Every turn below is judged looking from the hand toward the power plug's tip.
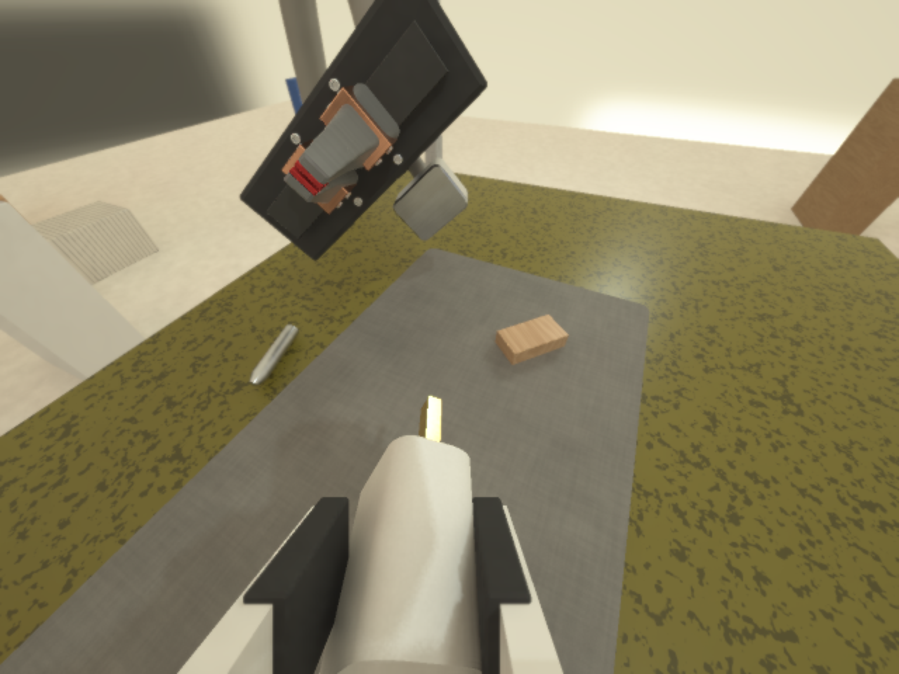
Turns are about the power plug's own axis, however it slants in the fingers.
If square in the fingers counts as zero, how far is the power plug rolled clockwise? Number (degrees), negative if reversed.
25
